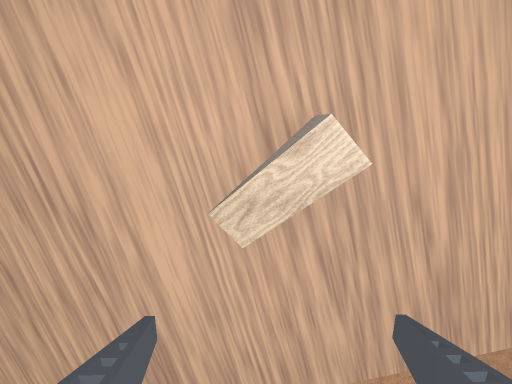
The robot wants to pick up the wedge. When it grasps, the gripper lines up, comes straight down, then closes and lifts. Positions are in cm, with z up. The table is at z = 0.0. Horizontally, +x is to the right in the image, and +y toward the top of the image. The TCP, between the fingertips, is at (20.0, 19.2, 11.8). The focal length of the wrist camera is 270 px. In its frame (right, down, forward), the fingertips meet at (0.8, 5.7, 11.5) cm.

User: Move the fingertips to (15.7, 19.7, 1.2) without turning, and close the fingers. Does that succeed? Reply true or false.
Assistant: false

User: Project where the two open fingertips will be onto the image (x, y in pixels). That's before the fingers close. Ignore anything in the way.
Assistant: (147, 225) and (273, 225)

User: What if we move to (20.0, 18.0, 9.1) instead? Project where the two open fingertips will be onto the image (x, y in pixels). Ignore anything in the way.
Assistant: (175, 310) and (365, 309)

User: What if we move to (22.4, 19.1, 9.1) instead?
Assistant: (220, 292) and (413, 291)

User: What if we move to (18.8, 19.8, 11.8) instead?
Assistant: (125, 316) and (367, 315)

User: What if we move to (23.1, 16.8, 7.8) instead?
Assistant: (236, 312) and (406, 311)

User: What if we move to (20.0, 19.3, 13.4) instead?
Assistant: (140, 359) and (417, 357)

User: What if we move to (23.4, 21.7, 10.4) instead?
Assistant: (238, 259) and (459, 258)
